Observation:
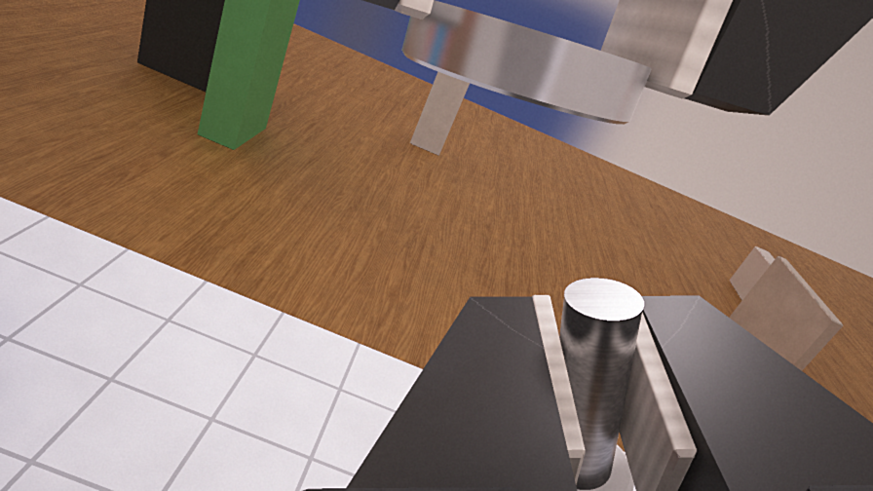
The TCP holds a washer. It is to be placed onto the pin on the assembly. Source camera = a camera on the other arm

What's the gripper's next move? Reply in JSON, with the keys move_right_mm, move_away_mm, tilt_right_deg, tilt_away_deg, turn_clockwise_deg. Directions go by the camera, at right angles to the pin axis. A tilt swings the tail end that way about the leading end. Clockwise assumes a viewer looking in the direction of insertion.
{"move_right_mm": 10.0, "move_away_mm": 6.1, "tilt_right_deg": -14, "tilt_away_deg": -10, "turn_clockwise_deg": 0}
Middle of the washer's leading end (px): (514, 87)
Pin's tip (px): (603, 297)
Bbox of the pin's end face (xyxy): [564, 278, 643, 319]
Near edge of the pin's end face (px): (604, 319)
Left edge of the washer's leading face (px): (405, 52)
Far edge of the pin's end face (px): (602, 278)
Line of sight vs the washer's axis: 86°
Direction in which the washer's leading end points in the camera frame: [-0.28, 0.90, 0.35]
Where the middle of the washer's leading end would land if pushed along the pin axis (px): (500, 318)
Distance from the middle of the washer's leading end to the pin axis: 11.8 mm
